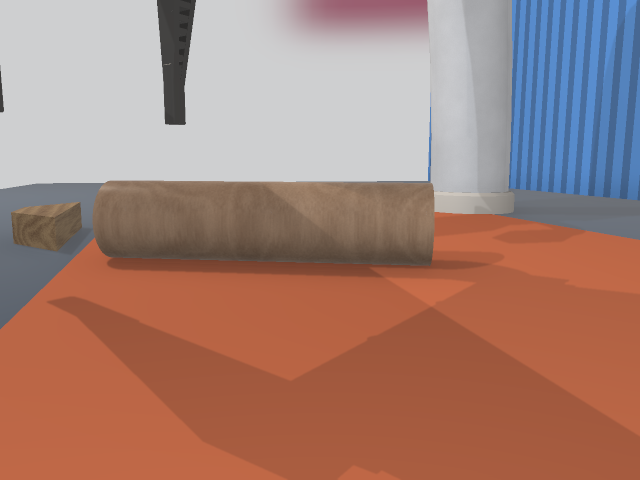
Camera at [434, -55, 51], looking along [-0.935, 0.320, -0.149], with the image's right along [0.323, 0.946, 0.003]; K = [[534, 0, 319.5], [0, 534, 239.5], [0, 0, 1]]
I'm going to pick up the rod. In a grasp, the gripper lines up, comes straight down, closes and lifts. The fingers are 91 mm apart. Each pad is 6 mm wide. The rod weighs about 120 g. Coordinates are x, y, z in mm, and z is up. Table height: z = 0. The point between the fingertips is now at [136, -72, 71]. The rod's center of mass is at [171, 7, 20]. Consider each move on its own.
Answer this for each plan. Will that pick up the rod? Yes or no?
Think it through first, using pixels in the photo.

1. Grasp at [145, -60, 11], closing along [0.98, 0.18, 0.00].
Open fingertips: [113, 228] and [145, 251]
Their height above the table: 11 mm
Way in: clear.
The fingers overlap it by 29 mm from their tips.
They meet a corner or a slope.
That's too steep for friction to hold.
Answer: No

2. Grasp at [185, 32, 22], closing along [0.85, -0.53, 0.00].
Open fingertips: [297, 231] and [339, 211]
Their height above the table: 22 mm
Way in: clear.
The fingers overlap it by 19 mm from their tips.
Width at the pads: 40 mm
Once gripped, the pads press on it about 10° from head-on.
Weight: about 120 g
Center of mass: [266, 221], 29 mm horizontally from the middle of where it's gripped
The pads can hold that.
Answer: Yes

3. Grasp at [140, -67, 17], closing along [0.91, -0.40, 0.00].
Open fingertips: [64, 238] and [149, 216]
Their height above the table: 17 mm
Way in: clear.
The fingers overlap it by 23 mm from their tips.
Width at the pads: 39 mm
Once gripped, the pads press on it head-on.
Weight: about 120 g
Center of mass: [266, 221], 81 mm horizontally from the middle of where it's gripped
The pads can hold that.
Answer: Yes

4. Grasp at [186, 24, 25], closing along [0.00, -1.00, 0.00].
Open fingertips: [214, 217] and [391, 211]
Their height above the table: 25 mm
Way in: a finger hits the rod at [397, 188].
Answer: No

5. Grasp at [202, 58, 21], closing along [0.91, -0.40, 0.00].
Open fingertips: [388, 237] and [382, 214]
Their height above the table: 21 mm
Way in: clear.
The fingers overlap it by 20 mm from their tips.
Width at the pads: 39 mm
Once gripped, the pads press on it about 5° from head-on.
Weight: about 120 g
Center of mass: [266, 221], 59 mm horizontally from the middle of where it's gripped
The pads can hold that.
Answer: Yes
